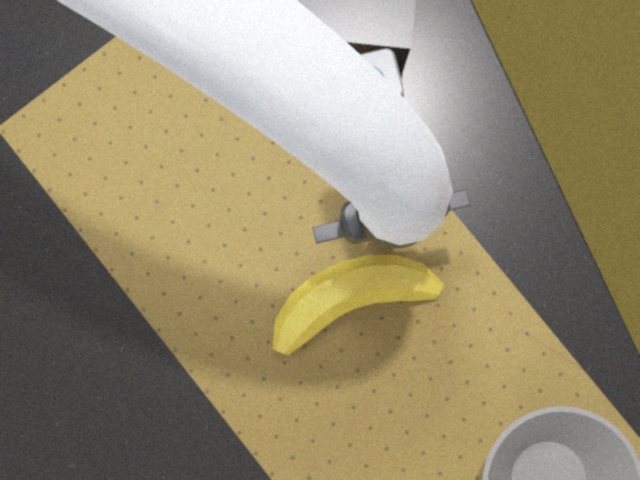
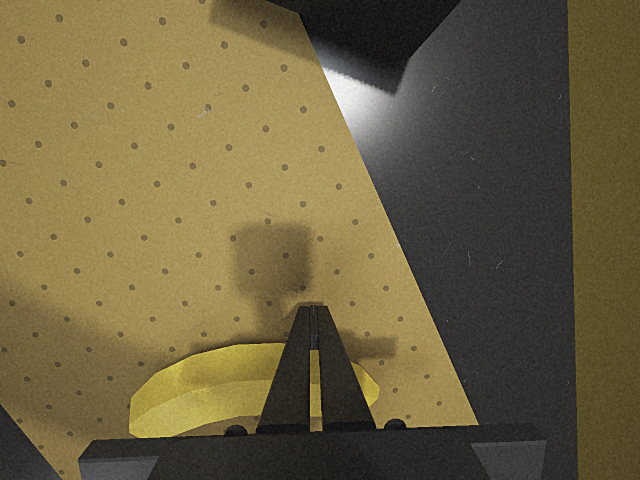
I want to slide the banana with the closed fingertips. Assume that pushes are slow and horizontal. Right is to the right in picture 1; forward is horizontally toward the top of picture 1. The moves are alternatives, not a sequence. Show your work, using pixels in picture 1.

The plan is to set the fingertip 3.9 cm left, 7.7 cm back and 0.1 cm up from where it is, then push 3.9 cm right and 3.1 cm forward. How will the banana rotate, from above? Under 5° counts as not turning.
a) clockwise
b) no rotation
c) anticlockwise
Center of mass: [350, 293]
Path: [328, 338] to [383, 294]
Looking along the push, its line passes 1.5 cm right of the center of mass.
Pushing on the right turns it counterclockwise.
Answer: c

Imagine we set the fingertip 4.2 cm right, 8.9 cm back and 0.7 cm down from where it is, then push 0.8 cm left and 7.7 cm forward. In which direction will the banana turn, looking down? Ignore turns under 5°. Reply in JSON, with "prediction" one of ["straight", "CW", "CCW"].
Center of mass: [350, 293]
Path: [441, 353] to [429, 246]
Looking along the push, its line passes 6.1 cm right of the center of mass.
Pushing on the right turns it counterclockwise.
Answer: {"prediction": "CCW"}
